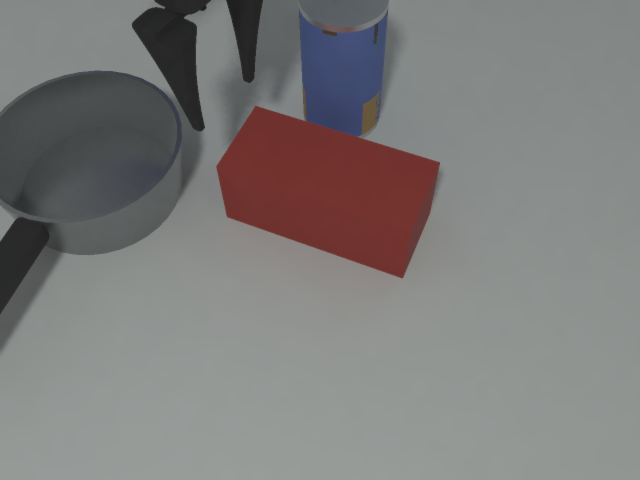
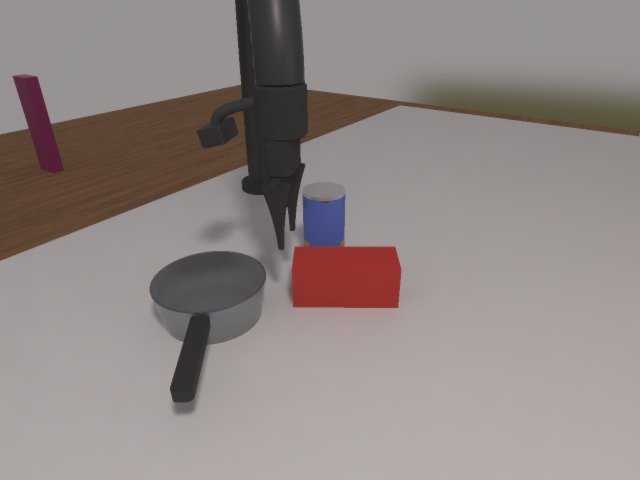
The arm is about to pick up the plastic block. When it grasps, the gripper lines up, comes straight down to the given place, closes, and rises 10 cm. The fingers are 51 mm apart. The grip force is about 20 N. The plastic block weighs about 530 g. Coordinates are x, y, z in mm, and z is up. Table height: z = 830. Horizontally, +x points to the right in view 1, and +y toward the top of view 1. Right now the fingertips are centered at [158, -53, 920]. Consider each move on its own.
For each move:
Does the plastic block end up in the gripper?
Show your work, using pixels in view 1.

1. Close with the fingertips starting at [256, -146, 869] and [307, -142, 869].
Open fingertips: [365, 251] and [437, 245]
Their height above the table: 39 mm
Way in: clear.
The fingers overlap it by 23 mm from their tips.
They meet a corner or a slope.
That's too steep for friction to hold.
Answer: No

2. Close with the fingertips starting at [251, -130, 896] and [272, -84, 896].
Open fingertips: [357, 210] and [385, 157]
Their height above the table: 66 mm
Way in: clear.
Between the pads: nothing. They close 4 mm short of it.
Answer: No
